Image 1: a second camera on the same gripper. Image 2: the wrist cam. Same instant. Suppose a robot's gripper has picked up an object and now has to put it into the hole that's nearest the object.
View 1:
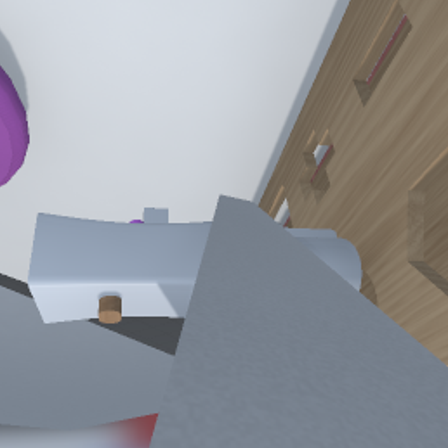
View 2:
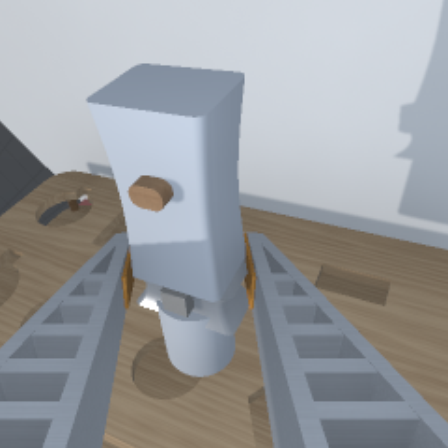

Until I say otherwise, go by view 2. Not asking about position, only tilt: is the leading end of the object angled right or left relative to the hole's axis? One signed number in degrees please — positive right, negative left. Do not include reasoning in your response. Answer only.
0
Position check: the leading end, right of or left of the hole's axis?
Right
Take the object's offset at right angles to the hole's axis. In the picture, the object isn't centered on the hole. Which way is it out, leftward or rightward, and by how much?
Rightward, 10.6 mm
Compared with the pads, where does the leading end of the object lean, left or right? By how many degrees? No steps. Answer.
Right, 5°
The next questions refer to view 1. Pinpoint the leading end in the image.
(342, 273)
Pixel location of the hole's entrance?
(354, 305)
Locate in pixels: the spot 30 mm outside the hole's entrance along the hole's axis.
(255, 306)
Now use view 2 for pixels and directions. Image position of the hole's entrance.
(167, 365)
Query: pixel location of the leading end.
(201, 348)
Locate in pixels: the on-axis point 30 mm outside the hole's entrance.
(151, 298)
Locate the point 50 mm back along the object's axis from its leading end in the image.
(182, 208)
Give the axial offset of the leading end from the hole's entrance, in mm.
7.2 mm
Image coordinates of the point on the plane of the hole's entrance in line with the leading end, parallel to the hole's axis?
(203, 362)
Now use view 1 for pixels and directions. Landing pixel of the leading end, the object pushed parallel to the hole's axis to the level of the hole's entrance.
(366, 274)
